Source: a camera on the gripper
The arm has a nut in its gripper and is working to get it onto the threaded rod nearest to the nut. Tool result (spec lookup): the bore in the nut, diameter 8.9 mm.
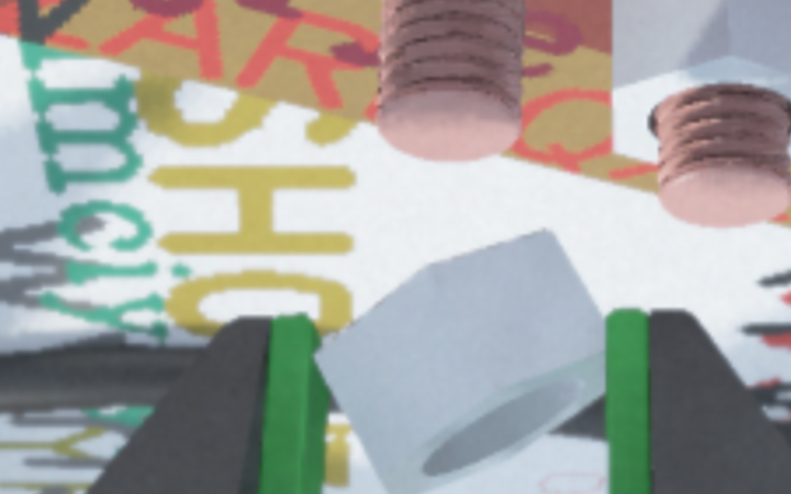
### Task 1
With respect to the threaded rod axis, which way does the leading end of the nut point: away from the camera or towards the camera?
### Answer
Towards
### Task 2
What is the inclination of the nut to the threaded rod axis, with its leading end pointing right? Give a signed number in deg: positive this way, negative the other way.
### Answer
-30
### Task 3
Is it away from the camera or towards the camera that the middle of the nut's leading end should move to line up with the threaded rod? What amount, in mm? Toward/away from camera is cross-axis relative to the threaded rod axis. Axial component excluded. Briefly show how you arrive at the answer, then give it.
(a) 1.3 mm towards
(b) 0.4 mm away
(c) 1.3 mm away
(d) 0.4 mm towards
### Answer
Leading end at [437, 309], threaded rod at [448, 131]
Gap along the axis ≈ 10.7 mm
Pushed straight on, it lands at [444, 118]
Its miss has a component of 12.4 px towards the camera
Scale that way ≈ 9.26 px/mm
Offset = 12.4 / 9.26 = 1.3 mm
=> c
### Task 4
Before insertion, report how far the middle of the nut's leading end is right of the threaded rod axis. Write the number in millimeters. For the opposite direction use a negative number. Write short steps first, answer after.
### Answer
Leading end at [437, 309], threaded rod at [448, 131]
Gap along the axis ≈ 10.7 mm
Pushed straight on, it lands at [444, 118]
Its miss has a component of 4.0 px left
Scale that way ≈ 19.14 px/mm
Offset = 4.0 / 19.14 = 0.2 mm
=> -0.2
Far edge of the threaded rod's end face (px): [446, 164]
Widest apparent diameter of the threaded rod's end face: 146 px
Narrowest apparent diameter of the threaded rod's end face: 70 px
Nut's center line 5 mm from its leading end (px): [485, 396]
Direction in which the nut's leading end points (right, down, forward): [-0.50, -0.83, 0.24]
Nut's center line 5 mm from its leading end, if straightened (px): [433, 406]
